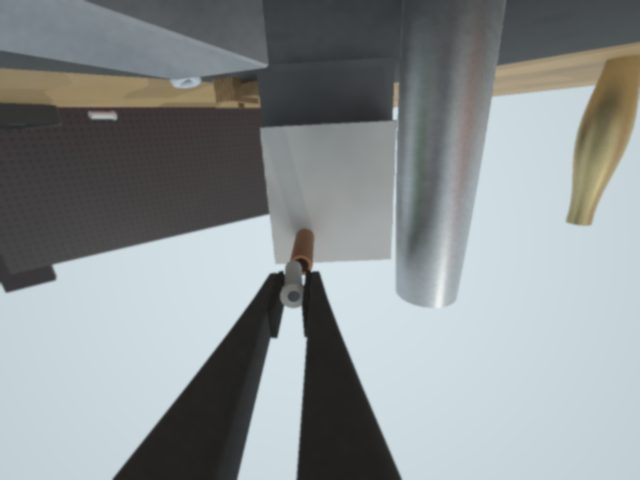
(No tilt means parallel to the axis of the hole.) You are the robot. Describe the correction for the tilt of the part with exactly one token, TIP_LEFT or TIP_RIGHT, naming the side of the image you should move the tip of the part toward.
TIP_RIGHT

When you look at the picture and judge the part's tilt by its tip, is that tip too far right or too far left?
The tip is too far left.

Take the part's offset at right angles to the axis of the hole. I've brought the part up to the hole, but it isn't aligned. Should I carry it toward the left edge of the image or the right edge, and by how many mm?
The right edge, 3.0 mm

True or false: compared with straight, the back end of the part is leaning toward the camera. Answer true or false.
true

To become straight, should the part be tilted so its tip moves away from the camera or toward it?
It should be tilted so its tip moves toward the camera.

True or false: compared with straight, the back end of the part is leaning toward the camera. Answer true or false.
true
